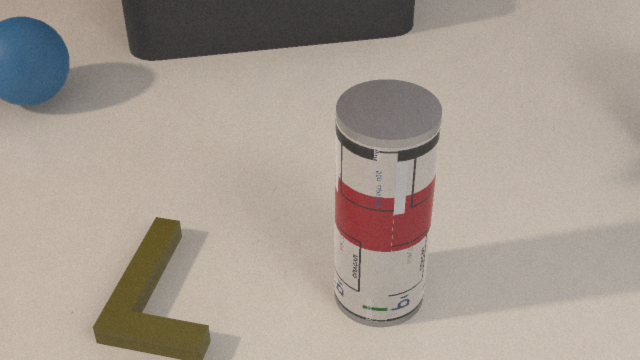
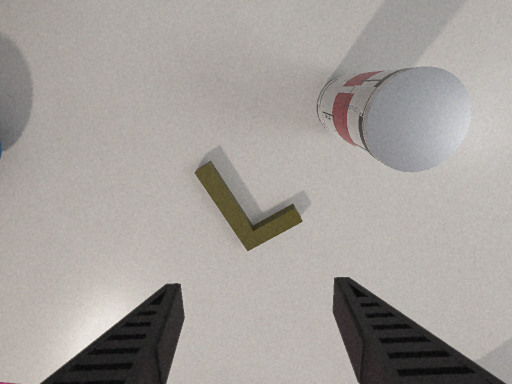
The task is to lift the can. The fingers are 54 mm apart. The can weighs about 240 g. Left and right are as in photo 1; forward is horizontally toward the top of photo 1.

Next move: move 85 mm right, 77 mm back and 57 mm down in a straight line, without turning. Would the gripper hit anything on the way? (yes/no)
no
